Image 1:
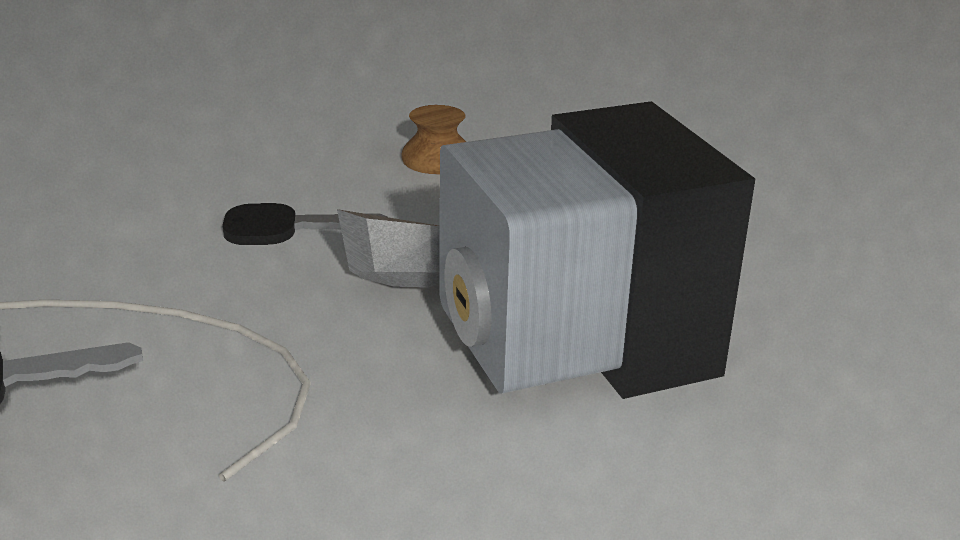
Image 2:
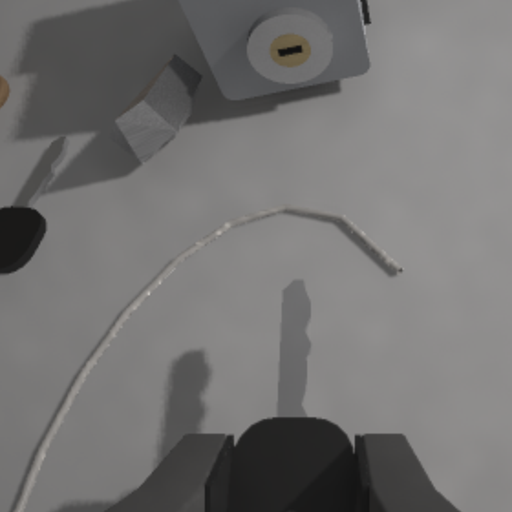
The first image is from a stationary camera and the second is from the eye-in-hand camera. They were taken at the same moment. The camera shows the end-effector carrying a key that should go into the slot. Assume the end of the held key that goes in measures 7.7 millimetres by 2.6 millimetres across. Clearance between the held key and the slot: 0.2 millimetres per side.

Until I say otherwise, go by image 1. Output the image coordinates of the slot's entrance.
(461, 297)
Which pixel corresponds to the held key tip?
(142, 354)
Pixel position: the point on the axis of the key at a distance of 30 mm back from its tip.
(20, 372)
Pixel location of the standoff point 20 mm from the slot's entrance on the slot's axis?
(394, 310)
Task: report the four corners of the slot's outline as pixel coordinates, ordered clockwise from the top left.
(456, 286), (466, 300), (466, 309), (456, 295)
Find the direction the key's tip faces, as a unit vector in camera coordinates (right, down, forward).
[0.95, -0.14, 0.26]
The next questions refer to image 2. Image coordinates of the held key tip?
(299, 282)
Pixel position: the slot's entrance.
(290, 50)
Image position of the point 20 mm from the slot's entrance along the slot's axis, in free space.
(291, 92)
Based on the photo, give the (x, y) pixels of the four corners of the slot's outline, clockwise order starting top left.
(277, 49), (301, 44), (303, 52), (279, 57)
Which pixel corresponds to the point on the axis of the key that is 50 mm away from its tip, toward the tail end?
(292, 499)
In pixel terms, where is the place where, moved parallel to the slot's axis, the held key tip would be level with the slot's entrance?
(289, 49)
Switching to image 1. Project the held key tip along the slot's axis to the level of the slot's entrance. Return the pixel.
(461, 295)
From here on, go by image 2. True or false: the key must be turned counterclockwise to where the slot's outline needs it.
True
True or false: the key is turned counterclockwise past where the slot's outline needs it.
False
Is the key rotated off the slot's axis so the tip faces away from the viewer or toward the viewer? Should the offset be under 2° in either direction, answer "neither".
neither
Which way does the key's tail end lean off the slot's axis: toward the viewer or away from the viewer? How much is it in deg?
away, 1°
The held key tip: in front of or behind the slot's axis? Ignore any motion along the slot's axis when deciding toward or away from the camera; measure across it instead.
in front
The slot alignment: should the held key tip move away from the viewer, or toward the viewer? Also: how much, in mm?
away, 1 mm
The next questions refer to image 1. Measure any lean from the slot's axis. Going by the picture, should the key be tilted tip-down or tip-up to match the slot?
tip-up
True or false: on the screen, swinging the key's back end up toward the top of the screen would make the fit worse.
True
